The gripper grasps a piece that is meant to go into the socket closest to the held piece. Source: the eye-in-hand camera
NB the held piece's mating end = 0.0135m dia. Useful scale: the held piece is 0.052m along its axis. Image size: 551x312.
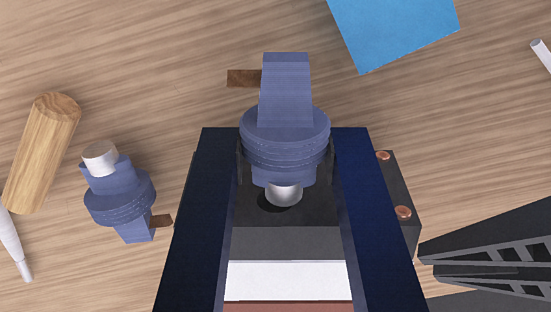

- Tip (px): (283, 194)
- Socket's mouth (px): (275, 199)
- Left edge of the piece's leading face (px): (265, 194)
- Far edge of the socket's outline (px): (275, 187)
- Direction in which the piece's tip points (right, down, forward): [0.00, 0.82, 0.57]
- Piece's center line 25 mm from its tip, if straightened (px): (284, 136)
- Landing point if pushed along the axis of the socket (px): (283, 198)
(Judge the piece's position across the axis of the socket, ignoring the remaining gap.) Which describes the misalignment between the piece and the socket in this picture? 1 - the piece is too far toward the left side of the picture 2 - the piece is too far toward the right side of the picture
2
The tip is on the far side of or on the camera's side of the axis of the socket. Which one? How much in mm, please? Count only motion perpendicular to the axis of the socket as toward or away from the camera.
0.7 mm to the far side
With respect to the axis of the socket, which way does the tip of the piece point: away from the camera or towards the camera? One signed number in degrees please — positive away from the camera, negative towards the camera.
-1
